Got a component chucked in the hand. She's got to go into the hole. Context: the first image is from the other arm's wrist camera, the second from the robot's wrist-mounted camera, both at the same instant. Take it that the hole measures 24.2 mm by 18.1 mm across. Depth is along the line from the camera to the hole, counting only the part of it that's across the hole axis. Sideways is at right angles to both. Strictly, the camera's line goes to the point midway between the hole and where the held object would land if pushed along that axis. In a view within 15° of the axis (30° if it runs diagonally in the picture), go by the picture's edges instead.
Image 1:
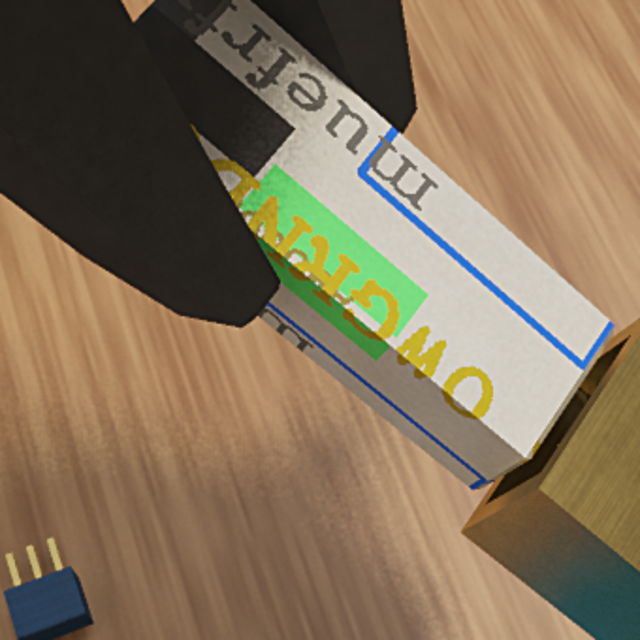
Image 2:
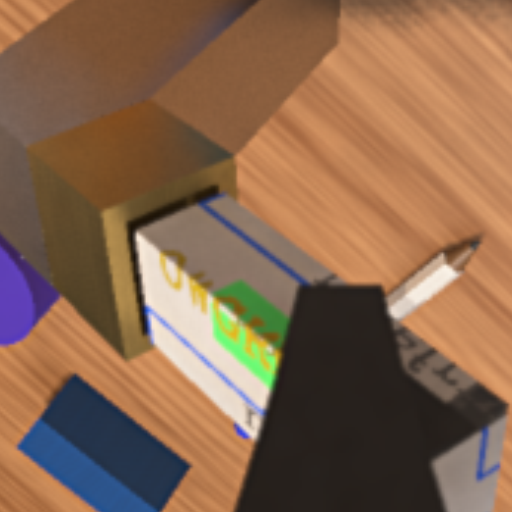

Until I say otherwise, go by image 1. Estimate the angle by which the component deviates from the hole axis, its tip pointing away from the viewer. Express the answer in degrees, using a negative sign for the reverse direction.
0

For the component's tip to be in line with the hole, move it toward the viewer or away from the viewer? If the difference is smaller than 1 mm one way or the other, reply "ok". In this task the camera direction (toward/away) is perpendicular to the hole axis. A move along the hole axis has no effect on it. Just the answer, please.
ok

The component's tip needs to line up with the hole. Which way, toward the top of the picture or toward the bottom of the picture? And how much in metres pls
down, 0.0001 m

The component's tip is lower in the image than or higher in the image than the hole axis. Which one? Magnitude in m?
higher, 0.0001 m

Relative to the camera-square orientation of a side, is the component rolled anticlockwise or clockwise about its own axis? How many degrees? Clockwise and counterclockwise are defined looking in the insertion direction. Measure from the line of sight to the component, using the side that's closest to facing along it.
anticlockwise, 30 degrees

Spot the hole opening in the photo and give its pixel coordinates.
[556, 422]

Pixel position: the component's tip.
[546, 413]

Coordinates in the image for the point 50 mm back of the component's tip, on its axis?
[242, 154]

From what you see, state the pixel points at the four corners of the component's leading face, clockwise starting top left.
[560, 373], [613, 335], [531, 458], [482, 488]

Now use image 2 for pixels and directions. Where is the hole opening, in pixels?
[178, 261]

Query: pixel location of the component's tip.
[184, 266]

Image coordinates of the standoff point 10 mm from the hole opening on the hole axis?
[211, 288]

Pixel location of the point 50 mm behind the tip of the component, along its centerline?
[376, 428]

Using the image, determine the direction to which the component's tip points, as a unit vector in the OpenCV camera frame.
[-0.63, -0.53, 0.56]

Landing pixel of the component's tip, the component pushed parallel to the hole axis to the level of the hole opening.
[178, 261]

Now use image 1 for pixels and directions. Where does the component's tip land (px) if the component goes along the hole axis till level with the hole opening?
[556, 421]
